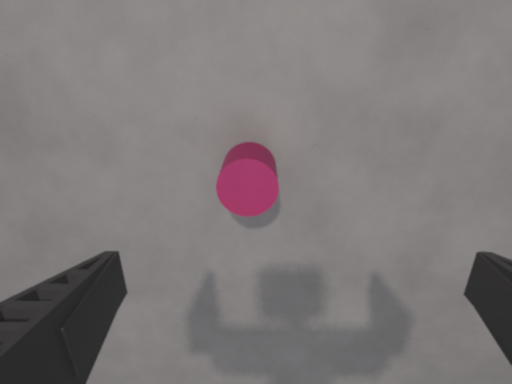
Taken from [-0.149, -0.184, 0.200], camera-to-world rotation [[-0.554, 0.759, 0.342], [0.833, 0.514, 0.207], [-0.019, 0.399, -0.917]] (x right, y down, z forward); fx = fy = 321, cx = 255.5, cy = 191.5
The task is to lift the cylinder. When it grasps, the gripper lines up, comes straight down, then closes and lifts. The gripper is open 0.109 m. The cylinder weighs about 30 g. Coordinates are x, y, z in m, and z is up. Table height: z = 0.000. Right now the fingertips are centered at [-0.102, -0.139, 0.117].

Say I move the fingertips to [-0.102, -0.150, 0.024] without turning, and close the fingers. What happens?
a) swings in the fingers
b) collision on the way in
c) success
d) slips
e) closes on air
c

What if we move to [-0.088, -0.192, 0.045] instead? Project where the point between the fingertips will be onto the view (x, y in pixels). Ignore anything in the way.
[179, 153]

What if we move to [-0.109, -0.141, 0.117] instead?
[303, 255]
